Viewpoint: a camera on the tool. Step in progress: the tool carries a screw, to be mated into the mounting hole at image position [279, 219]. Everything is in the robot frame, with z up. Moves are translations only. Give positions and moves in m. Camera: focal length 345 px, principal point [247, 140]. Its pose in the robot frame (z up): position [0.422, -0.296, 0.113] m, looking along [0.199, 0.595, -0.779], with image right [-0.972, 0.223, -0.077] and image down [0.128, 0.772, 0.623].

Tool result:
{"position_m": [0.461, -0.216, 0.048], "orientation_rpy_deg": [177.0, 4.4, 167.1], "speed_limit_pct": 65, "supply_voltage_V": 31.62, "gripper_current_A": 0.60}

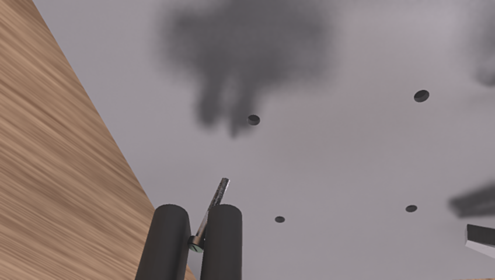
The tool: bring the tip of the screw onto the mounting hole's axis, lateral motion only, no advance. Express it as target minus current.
[-0.012, 0.038, 0.000]
